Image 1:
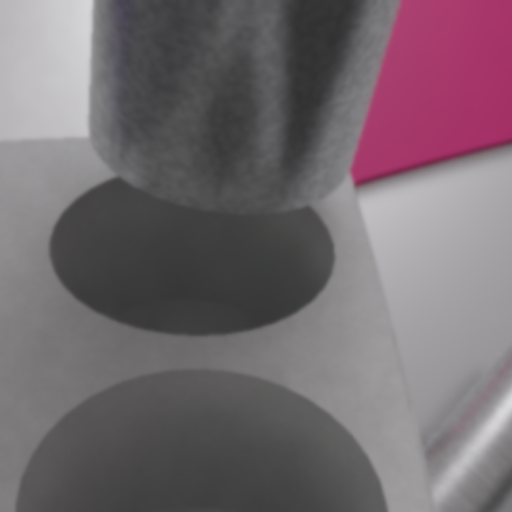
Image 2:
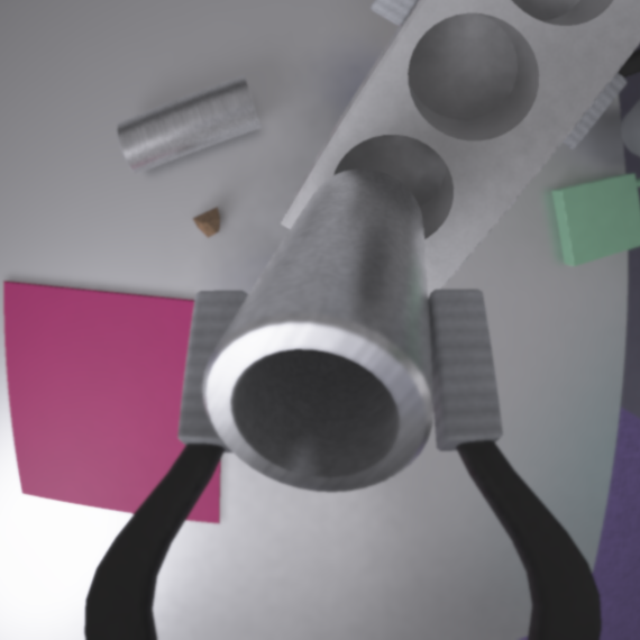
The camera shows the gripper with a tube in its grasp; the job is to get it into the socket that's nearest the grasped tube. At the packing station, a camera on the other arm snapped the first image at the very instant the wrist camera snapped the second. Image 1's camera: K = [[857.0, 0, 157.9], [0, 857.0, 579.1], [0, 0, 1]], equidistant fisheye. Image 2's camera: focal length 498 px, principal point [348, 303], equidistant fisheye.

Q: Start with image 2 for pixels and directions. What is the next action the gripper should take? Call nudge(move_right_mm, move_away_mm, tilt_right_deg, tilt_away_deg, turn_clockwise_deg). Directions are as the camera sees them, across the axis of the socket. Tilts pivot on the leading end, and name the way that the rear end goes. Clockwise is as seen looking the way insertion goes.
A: nudge(6.1, -5.2, 2, 6, 0)

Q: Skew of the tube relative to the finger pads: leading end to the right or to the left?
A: Right
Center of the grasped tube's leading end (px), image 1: [221, 131]
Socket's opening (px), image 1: [192, 239]
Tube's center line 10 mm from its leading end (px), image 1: [235, 49]
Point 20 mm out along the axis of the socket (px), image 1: [198, 66]
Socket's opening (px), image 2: [392, 193]
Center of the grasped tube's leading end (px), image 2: [363, 227]
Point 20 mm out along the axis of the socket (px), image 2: [391, 230]
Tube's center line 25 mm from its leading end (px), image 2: [351, 273]
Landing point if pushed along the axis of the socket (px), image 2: [365, 211]
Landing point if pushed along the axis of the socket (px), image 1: [217, 199]

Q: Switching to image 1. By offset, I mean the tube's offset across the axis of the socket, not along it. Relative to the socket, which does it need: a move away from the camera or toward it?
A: toward

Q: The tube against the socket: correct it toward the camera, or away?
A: toward the camera
